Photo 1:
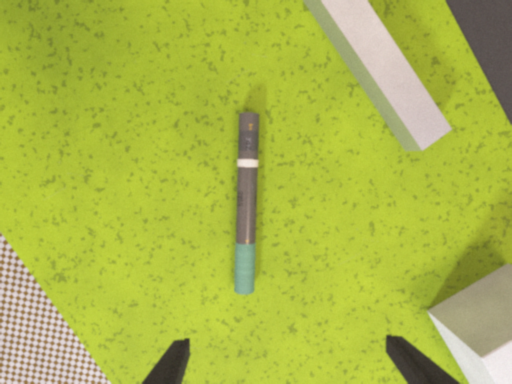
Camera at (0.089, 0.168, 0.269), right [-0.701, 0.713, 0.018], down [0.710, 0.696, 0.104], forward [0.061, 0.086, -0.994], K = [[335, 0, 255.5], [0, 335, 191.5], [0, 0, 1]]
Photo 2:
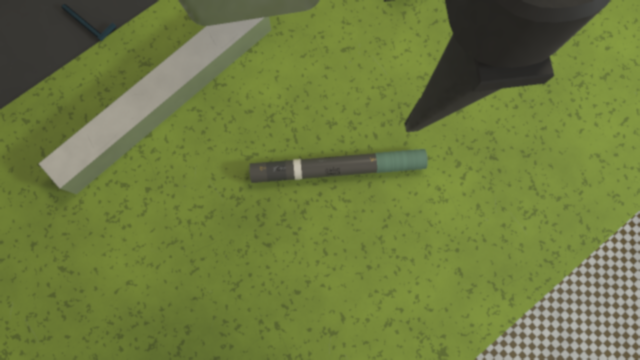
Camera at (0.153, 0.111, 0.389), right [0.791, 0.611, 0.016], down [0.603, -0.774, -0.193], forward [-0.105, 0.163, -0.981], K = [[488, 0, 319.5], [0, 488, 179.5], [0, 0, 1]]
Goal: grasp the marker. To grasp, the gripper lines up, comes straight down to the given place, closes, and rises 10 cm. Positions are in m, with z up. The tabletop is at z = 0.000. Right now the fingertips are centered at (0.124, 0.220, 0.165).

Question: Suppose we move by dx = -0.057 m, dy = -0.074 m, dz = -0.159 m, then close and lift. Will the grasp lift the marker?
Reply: Yes

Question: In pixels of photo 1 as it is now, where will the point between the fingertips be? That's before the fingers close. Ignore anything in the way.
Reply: (249, 116)
